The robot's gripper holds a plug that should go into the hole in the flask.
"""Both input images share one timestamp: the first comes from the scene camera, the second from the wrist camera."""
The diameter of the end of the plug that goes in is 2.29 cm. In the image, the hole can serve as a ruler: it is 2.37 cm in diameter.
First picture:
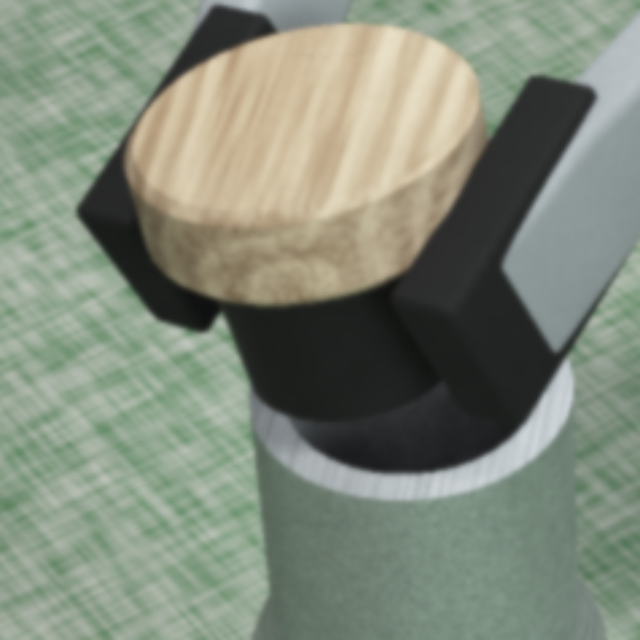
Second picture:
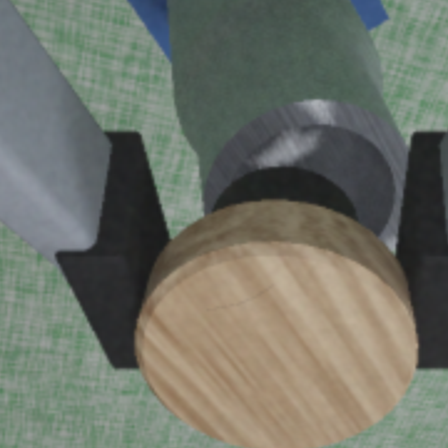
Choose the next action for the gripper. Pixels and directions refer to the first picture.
Swing the plug's tail end 8° to the right and 6° toward the viewer, pivoting on its leading end. Move the plug 5 mm to the right and 1 mm toward the viewer. Then slide it straight in.
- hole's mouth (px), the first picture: (410, 389)
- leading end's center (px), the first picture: (356, 354)
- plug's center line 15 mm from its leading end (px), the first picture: (324, 220)
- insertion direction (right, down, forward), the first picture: [0.09, 0.71, 0.70]
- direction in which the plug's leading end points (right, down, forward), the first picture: [0.22, 0.76, 0.61]
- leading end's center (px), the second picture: (284, 233)
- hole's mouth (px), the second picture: (312, 203)
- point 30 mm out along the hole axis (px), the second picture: (354, 343)
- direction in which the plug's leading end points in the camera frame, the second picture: [0.00, -0.67, 0.74]
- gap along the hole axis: 4 mm
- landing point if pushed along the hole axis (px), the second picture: (281, 218)
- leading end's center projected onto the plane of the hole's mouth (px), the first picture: (359, 384)
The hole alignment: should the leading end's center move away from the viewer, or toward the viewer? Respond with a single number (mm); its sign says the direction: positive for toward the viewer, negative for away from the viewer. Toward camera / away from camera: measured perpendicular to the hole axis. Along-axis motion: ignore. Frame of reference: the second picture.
1
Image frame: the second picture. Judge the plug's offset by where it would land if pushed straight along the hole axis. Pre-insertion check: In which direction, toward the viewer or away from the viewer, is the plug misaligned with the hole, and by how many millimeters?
Away from the viewer, 1 mm
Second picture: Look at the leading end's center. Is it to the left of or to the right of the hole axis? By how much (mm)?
5 mm left
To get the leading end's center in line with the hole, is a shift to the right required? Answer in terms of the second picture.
yes
